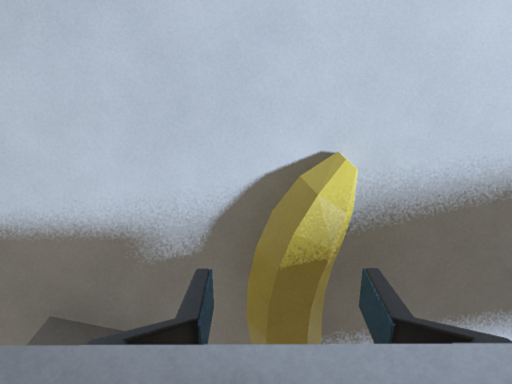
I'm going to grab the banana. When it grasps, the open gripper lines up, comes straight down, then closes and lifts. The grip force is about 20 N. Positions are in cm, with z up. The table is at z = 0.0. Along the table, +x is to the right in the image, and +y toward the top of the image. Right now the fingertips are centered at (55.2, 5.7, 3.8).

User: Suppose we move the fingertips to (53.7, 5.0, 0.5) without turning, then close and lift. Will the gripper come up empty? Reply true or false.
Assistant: true

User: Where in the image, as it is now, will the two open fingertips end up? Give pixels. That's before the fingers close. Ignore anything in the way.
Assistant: (187, 257) and (303, 256)

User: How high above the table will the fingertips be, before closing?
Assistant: 0.5 cm
